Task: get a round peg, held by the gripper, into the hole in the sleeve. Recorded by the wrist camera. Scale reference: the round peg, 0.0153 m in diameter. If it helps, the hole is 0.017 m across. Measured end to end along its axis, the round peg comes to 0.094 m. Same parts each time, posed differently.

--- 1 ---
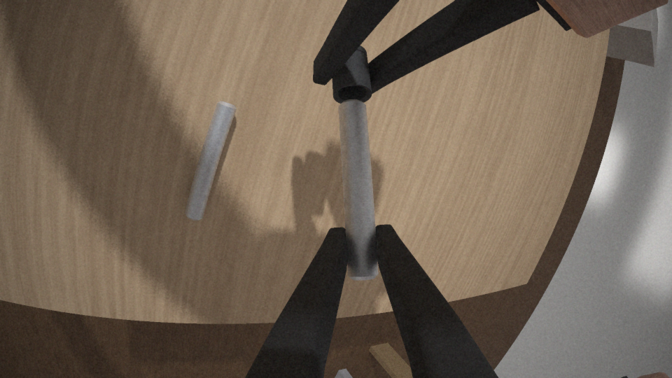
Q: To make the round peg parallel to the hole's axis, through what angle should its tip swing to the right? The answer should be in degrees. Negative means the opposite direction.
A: 0

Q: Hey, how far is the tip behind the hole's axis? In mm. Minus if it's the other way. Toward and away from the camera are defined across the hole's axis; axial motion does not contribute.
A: -4.5
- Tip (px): (351, 103)
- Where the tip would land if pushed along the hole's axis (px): (350, 91)
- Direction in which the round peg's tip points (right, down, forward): [-0.05, -0.99, 0.15]

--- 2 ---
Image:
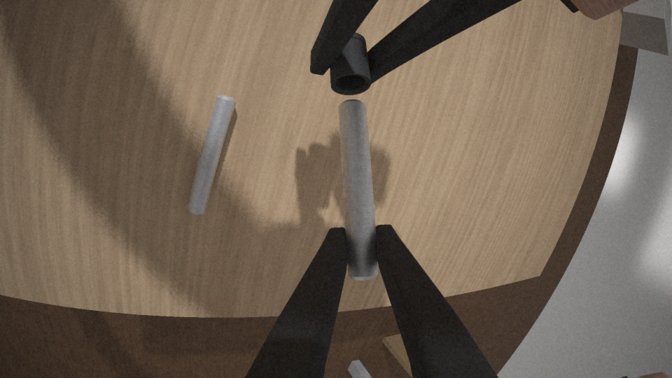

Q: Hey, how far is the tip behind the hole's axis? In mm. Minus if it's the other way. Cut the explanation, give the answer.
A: 3.5
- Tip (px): (351, 103)
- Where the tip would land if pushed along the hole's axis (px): (350, 88)
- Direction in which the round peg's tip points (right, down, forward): [-0.05, -0.99, 0.15]

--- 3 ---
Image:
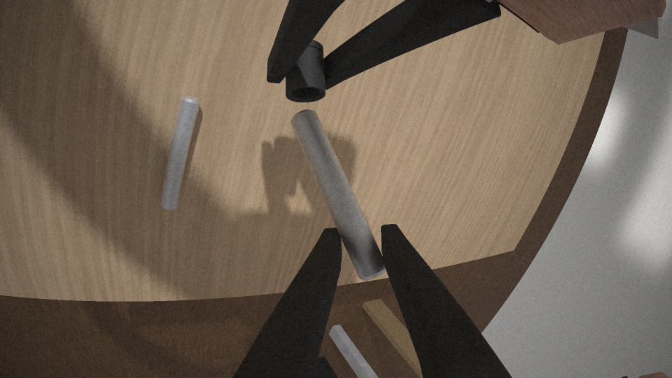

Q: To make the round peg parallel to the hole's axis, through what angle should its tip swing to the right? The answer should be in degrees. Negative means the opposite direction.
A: 20

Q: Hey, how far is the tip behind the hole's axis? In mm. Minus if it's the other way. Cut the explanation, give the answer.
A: -0.7
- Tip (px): (302, 115)
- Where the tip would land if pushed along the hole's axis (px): (301, 94)
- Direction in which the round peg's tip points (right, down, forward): [-0.41, -0.90, 0.14]

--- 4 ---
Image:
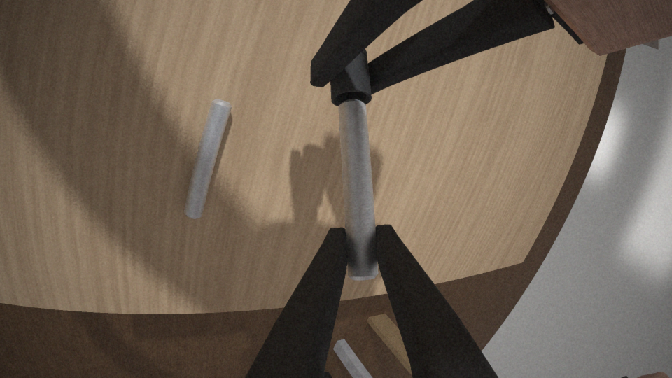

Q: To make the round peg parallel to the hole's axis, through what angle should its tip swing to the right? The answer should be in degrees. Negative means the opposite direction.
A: 0

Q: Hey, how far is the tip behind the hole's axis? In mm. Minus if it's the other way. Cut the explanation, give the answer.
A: 0.0
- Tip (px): (351, 103)
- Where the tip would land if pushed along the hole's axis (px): (351, 99)
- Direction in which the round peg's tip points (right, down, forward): [-0.05, -0.99, 0.15]

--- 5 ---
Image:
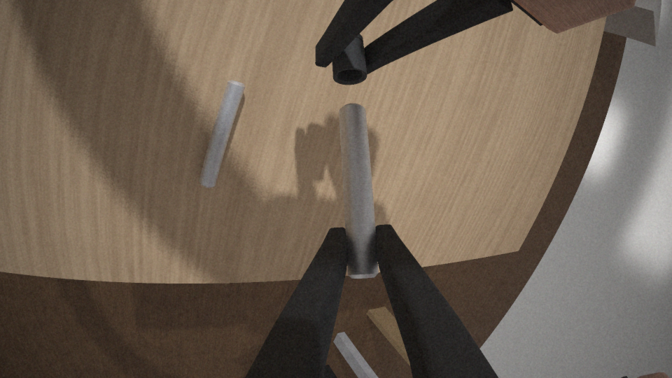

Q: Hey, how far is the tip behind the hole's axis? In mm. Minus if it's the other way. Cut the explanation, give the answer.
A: -17.3
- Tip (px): (351, 108)
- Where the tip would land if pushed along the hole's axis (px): (348, 63)
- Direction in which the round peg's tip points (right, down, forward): [-0.05, -0.97, 0.24]

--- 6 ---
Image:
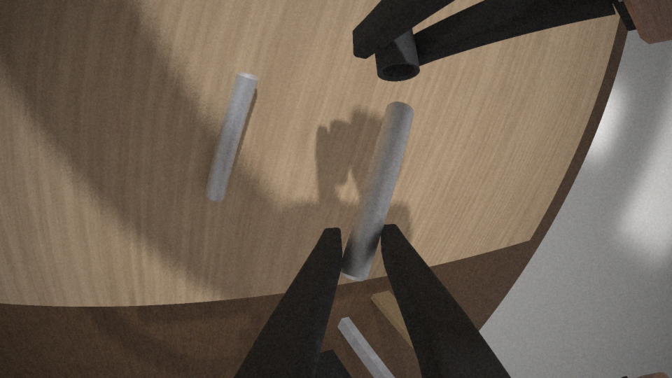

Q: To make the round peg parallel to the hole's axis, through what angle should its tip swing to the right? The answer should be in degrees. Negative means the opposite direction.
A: -20

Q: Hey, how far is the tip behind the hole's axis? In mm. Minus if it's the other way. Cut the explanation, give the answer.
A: 10.6
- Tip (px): (401, 106)
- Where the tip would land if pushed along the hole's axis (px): (398, 80)
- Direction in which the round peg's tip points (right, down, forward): [0.29, -0.95, 0.07]
